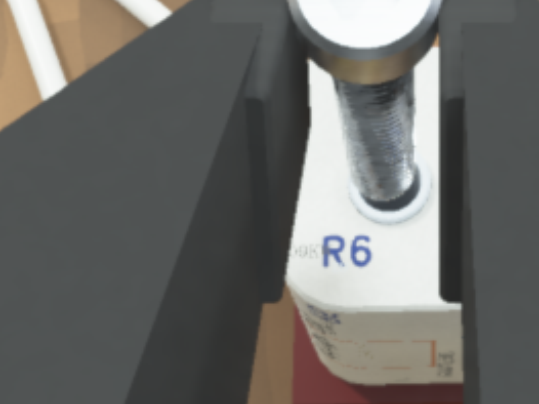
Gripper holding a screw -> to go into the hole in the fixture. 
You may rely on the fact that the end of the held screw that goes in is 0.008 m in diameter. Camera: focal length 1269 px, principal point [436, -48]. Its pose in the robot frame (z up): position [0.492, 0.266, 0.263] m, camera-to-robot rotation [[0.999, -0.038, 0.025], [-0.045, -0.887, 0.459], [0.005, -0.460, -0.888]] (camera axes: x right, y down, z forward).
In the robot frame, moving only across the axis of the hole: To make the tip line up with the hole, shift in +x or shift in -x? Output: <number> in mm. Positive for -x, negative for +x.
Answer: -0.1
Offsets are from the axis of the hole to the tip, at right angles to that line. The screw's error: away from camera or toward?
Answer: Toward the camera.
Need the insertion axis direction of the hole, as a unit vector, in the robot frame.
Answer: [0.00, 0.00, -1.00]
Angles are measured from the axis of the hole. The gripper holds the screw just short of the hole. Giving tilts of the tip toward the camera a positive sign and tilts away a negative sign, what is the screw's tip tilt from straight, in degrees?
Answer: -2°
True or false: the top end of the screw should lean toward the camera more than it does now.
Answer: False
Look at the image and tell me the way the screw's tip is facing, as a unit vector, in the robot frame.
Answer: [-0.01, 0.04, -1.00]
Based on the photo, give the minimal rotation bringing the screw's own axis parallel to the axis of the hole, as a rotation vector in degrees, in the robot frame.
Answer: [-2, 0, 0]
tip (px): [382, 168]
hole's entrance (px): [389, 180]
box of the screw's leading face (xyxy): [350, 137, 414, 200]
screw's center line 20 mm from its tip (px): [377, 116]
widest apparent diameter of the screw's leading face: 65 px
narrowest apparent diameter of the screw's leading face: 63 px
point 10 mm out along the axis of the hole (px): [387, 158]
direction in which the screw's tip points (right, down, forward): [-0.01, 0.43, 0.90]
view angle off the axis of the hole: 17 degrees
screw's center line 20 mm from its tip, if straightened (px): [376, 109]
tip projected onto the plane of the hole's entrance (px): [389, 237]
